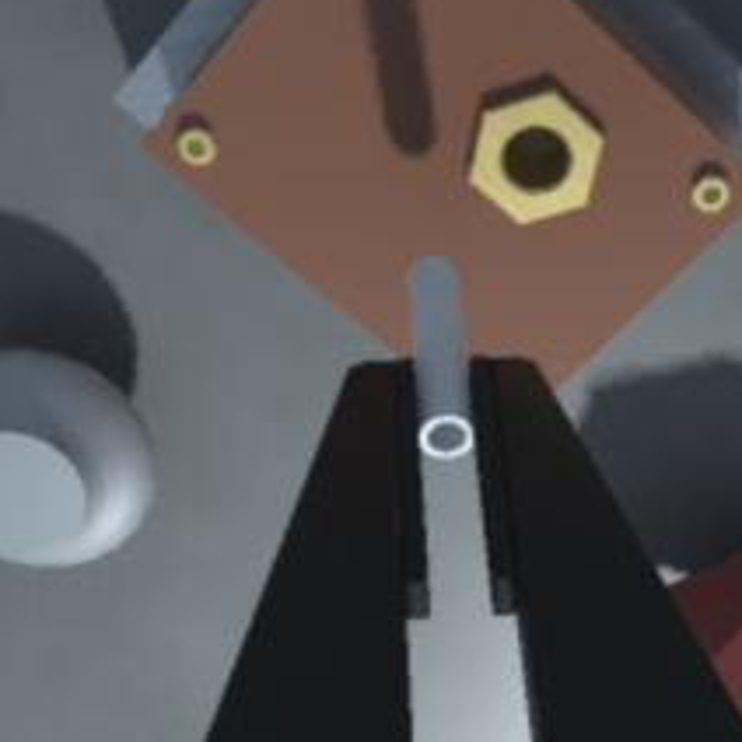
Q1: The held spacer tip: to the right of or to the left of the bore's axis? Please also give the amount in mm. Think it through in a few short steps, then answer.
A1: Tip at (432, 276), bore at (535, 159)
Gap along the axis ≈ 9.6 mm
Pushed straight in, it lands at (435, 247)
Its miss has a component of 99.1 px left
Scale that way ≈ 7.68 px/mm
Offset = 99.1 / 7.68 = 12.9 mm
So: left, 12.9 mm

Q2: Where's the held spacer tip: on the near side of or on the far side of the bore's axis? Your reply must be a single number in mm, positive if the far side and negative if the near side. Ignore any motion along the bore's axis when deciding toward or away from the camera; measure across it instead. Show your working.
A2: Tip at (432, 276), bore at (535, 159)
Gap along the axis ≈ 9.6 mm
Pushed straight in, it lands at (435, 247)
Its miss has a component of 89.6 px to the far side
Scale that way ≈ 7.29 px/mm
Offset = 89.6 / 7.29 = 12.3 mm
So: 12.3

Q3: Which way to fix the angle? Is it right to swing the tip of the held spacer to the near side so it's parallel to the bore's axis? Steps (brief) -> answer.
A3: Tip at (432, 276)
30 mm back along its center line: (446, 430)
If it were straight, that would be at (422, 384)
The difference has a component of 48.9 px to the far side
At about 8.05 px/mm, that's 48.9 / 8.05 = 6.1 mm
Its tail end leans asin(6.1 / 30) = 12° that way, so its tip points to the near side
So: no

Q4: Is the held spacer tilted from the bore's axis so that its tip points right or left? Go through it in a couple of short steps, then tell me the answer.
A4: Tip at (432, 276)
30 mm back along its center line: (446, 430)
If it were straight, that would be at (422, 384)
The difference has a component of 23.8 px right
At about 9.12 px/mm, that's 23.8 / 9.12 = 2.6 mm
Its tail end leans asin(2.6 / 30) = 5° that way, so its tip points left
So: left

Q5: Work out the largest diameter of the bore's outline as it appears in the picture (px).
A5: 67 px

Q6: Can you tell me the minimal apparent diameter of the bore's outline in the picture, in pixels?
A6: 63 px

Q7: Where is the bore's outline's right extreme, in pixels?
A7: (569, 160)

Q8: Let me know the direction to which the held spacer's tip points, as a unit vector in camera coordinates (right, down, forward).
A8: [-0.06, -0.65, 0.76]
